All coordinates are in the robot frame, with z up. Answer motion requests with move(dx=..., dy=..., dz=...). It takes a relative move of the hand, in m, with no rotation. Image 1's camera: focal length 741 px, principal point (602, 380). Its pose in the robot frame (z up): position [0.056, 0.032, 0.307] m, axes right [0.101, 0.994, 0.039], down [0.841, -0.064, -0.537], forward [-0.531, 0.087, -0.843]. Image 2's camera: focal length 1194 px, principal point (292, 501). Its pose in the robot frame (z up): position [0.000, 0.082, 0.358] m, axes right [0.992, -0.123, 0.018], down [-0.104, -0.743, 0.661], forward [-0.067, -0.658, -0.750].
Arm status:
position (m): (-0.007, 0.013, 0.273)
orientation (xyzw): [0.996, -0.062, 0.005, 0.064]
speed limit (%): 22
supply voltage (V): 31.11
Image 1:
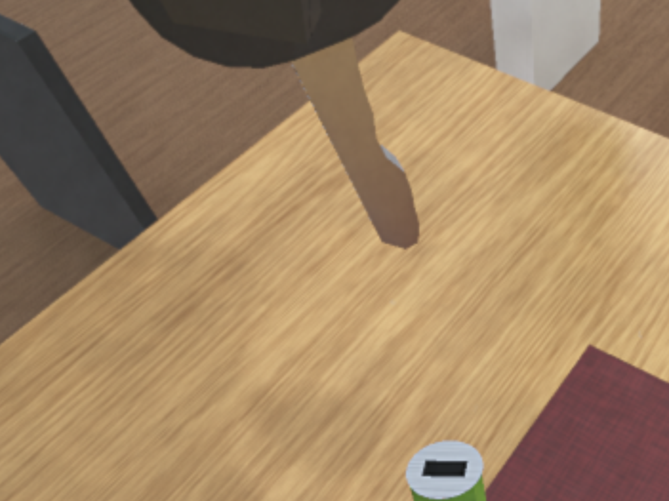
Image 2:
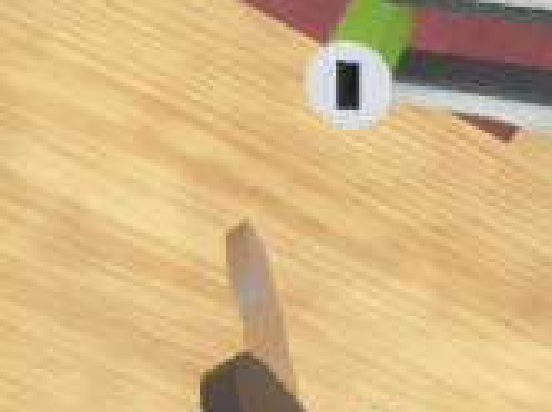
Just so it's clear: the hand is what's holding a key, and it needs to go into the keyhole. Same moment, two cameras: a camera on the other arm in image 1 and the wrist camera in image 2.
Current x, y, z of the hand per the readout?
(-0.007, 0.013, 0.273)
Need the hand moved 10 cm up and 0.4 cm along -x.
move(dx=-0.004, dy=0.000, dz=0.100)
